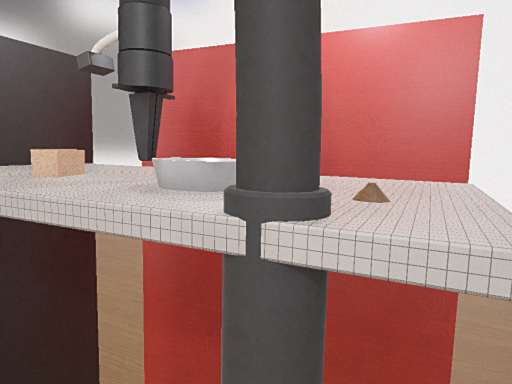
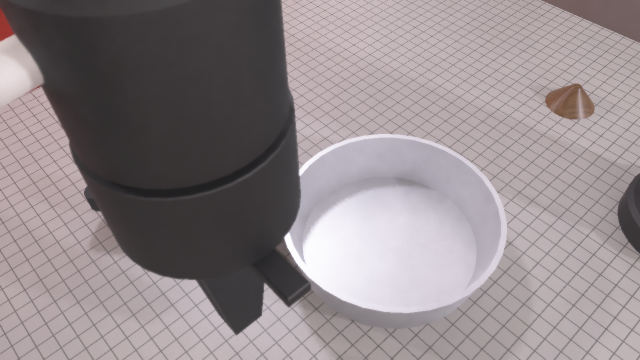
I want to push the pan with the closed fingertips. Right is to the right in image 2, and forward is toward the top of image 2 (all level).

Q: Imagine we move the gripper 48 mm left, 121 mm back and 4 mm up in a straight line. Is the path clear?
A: Yes.
